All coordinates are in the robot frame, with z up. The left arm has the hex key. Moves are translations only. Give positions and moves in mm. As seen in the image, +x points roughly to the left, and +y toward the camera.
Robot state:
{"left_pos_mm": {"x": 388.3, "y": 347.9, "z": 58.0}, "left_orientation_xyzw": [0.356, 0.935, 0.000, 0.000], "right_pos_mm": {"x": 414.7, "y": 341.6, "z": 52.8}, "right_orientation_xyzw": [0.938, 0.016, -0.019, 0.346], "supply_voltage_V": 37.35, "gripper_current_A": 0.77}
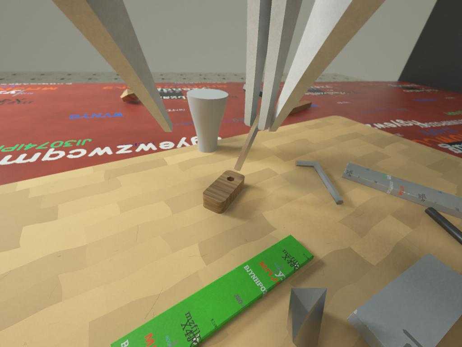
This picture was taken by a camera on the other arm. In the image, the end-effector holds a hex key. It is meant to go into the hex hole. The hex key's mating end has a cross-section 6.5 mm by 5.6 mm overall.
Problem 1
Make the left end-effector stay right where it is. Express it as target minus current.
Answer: {"x": 0.0, "y": 0.0, "z": 0.0}
